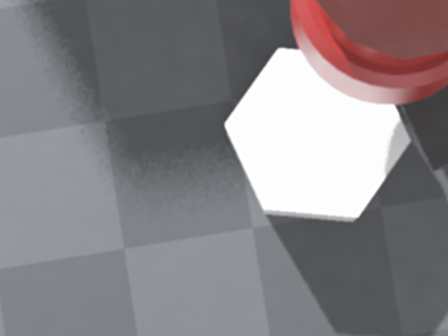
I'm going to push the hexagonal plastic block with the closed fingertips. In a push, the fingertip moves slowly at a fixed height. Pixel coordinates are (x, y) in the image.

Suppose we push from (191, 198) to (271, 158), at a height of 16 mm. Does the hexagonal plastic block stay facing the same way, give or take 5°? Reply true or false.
true
